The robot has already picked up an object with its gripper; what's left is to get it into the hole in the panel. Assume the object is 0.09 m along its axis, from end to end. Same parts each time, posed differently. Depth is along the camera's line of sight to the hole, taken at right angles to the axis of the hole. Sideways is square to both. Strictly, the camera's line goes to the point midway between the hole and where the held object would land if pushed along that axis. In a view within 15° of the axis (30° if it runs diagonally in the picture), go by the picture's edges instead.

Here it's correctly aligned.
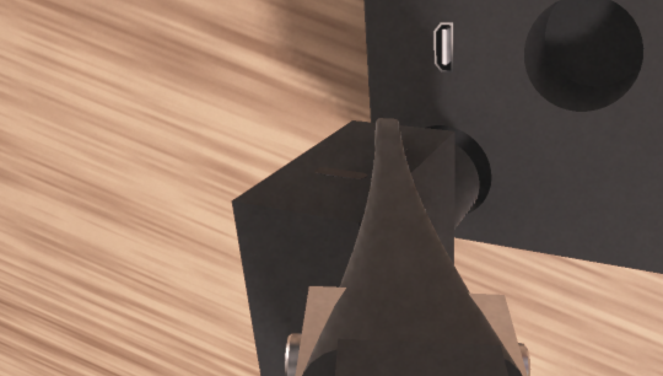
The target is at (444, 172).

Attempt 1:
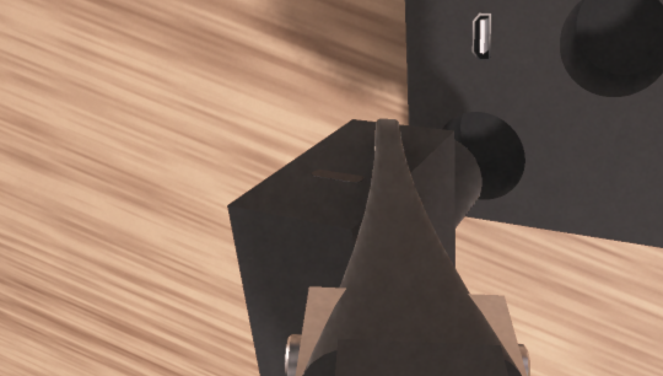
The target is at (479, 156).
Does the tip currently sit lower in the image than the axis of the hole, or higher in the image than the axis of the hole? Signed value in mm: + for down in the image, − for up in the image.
-1.0

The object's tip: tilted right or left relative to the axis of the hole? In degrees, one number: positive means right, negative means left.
1

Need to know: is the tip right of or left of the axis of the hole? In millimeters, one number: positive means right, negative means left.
-6.4
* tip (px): (441, 174)
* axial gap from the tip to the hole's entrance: 23.3 mm

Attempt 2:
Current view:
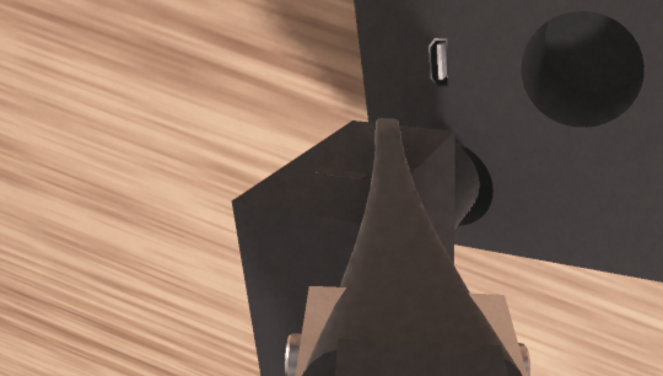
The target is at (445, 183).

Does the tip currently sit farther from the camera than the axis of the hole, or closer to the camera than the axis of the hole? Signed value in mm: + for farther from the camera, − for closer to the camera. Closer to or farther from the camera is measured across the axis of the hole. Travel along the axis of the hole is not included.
-1.4

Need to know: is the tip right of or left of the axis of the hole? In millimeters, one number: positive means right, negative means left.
-3.2
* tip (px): (438, 178)
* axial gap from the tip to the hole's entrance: 1.7 mm

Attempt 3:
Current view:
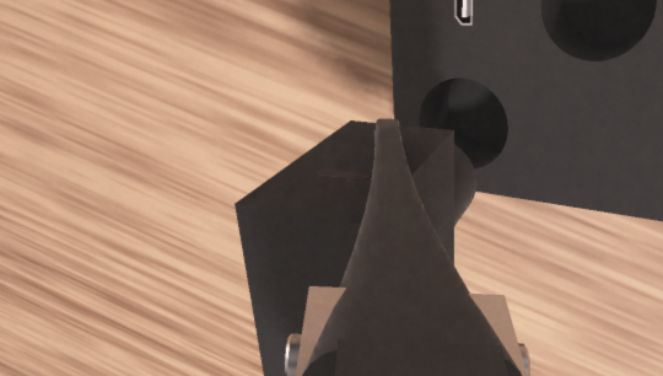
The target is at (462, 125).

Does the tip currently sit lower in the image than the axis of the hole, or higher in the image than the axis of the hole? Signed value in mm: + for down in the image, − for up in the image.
11.8

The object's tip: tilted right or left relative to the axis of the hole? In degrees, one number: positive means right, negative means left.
-4

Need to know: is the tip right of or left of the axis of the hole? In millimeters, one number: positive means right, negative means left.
-0.5
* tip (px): (435, 176)
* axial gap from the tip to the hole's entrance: 23.0 mm

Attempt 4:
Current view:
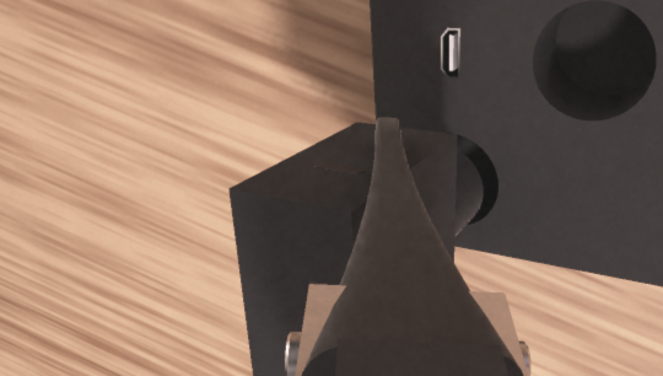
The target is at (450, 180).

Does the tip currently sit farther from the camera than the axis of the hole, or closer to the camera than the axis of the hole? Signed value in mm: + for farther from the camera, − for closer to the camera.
2.9

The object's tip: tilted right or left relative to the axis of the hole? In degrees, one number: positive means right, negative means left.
2

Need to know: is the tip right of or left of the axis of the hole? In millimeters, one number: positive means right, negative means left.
-0.6
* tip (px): (443, 185)
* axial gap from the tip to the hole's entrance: 0.9 mm

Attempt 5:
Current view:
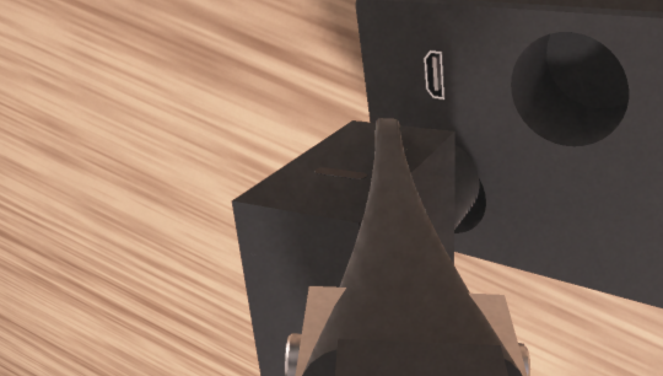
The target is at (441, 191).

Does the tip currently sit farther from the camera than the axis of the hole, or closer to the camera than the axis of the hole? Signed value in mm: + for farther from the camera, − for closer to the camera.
-6.0

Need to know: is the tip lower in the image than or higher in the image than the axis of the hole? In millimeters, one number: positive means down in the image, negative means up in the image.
-4.2
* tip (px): (438, 178)
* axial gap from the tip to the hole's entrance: 2.8 mm

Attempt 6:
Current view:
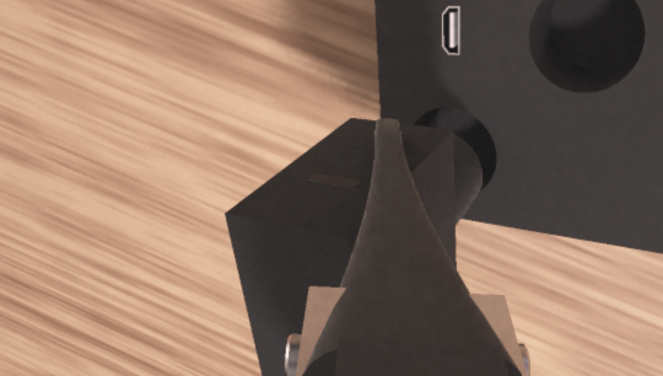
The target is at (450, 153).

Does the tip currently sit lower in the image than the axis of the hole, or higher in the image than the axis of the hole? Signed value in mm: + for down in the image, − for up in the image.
0.1

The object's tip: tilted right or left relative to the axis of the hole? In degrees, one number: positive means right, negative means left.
0

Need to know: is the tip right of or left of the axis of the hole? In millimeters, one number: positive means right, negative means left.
2.5
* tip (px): (441, 169)
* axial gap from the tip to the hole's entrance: 14.7 mm

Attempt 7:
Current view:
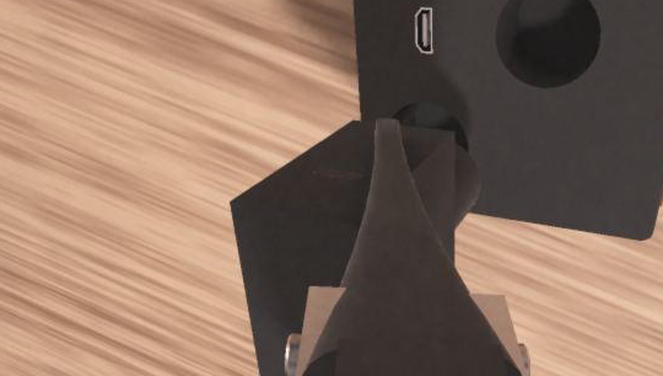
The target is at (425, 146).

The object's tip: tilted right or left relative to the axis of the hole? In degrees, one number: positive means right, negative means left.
0

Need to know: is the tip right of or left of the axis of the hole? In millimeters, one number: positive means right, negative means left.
15.9
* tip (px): (440, 177)
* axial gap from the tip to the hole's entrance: 25.6 mm
